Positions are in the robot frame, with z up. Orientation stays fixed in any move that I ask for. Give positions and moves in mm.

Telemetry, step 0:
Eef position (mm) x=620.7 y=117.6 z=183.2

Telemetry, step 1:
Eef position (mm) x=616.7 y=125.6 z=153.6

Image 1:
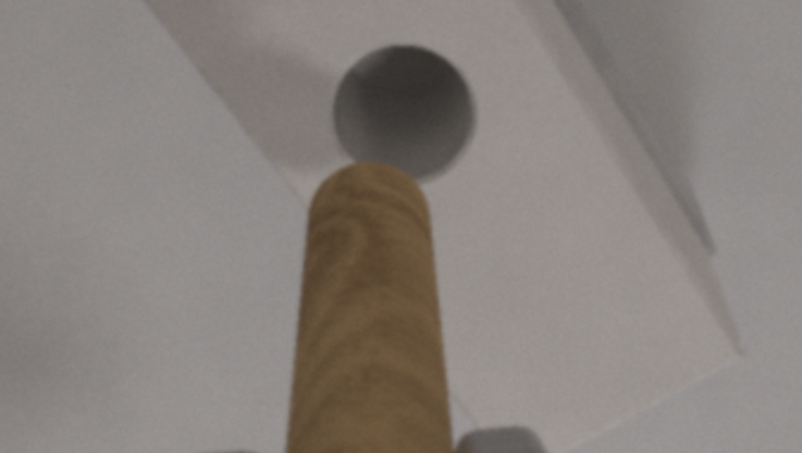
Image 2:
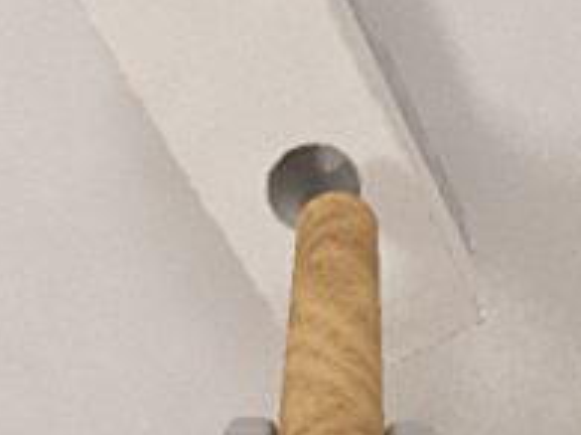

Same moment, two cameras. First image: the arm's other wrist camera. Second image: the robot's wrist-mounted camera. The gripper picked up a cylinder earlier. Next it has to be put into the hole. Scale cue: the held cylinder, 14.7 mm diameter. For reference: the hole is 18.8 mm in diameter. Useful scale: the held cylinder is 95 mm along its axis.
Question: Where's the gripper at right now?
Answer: x=616.7 y=125.6 z=153.6
